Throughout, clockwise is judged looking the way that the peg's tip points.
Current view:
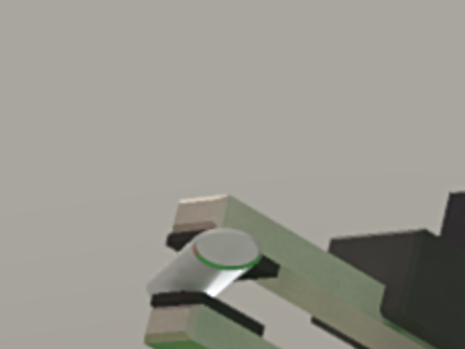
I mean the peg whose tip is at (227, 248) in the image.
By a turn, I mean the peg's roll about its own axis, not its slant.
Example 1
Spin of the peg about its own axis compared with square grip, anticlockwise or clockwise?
Clockwise
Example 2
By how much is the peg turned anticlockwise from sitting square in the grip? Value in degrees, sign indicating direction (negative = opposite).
-10
